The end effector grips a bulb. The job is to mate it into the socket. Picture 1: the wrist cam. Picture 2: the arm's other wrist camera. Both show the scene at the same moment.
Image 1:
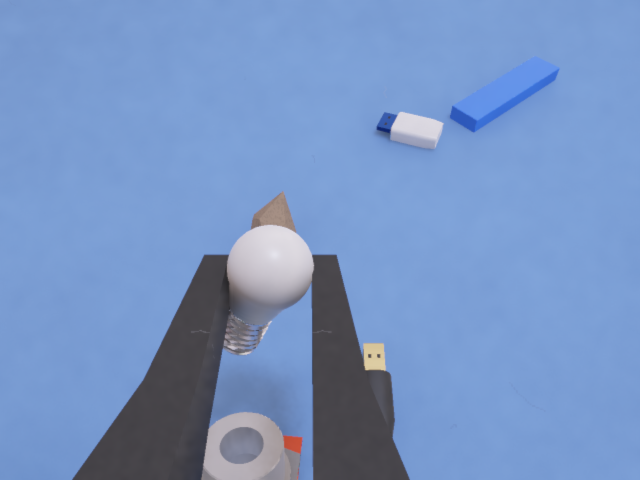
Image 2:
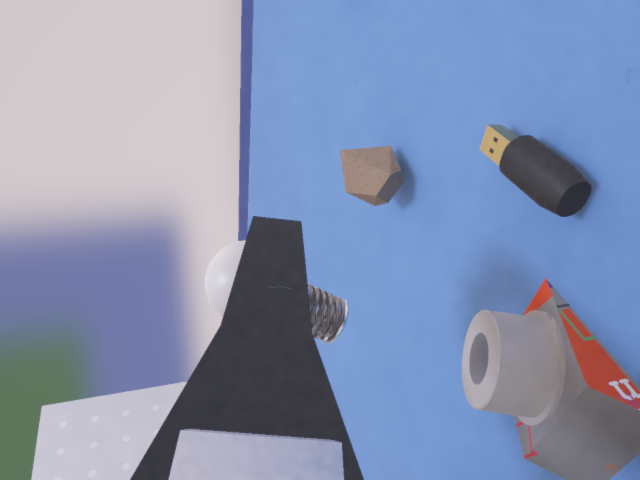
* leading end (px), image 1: [235, 338]
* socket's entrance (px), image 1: [241, 444]
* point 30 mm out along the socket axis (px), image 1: [234, 378]
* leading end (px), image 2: [336, 321]
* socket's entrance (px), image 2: [478, 358]
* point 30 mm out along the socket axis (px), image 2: [373, 342]
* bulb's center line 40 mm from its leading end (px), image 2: [210, 265]
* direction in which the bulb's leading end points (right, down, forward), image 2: [0.86, 0.42, 0.30]
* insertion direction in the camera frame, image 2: [0.99, 0.15, 0.01]
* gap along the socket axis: 40.8 mm
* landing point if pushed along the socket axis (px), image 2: [475, 342]
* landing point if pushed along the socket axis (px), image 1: [244, 430]
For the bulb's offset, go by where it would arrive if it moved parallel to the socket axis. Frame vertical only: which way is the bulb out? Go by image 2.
Toward the top
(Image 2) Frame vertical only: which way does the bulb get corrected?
Toward the bottom
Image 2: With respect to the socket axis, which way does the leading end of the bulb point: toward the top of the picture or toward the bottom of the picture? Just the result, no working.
down
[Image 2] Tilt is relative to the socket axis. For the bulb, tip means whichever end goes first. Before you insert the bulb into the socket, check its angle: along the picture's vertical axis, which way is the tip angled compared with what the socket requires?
Down
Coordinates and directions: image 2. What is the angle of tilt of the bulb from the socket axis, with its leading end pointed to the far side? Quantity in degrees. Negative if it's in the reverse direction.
20
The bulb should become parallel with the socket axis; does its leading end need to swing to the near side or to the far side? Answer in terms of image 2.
near side
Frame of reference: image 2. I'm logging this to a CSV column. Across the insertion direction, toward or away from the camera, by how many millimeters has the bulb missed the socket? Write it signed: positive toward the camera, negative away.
-3.9
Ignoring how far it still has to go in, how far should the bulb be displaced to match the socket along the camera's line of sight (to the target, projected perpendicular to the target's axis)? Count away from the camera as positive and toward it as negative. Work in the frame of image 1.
-5.5 mm
